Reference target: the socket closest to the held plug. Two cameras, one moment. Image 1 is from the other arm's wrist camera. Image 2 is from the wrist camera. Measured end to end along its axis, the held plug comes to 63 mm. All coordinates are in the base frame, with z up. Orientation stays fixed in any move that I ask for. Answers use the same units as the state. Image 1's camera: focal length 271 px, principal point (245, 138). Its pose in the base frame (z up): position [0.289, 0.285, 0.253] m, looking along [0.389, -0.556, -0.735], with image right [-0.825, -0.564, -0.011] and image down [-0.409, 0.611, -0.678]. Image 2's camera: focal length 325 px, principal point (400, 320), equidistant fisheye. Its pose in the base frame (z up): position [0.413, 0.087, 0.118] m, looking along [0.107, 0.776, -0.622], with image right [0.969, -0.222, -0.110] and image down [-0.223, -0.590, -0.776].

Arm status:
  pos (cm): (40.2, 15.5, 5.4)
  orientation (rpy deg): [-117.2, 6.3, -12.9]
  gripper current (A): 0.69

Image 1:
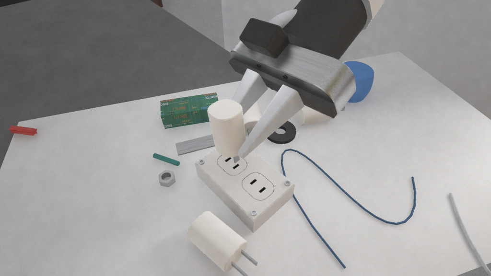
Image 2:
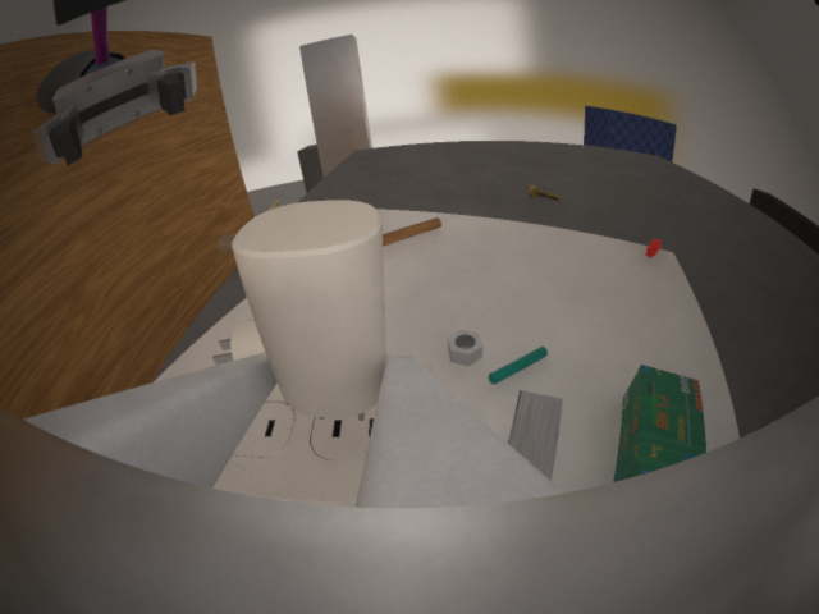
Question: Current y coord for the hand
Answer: 15.5 cm

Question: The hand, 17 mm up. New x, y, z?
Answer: (40.2, 15.5, 7.1)

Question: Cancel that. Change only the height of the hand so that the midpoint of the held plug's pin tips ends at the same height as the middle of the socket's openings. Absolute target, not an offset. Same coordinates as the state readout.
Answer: (40.2, 15.5, 4.5)
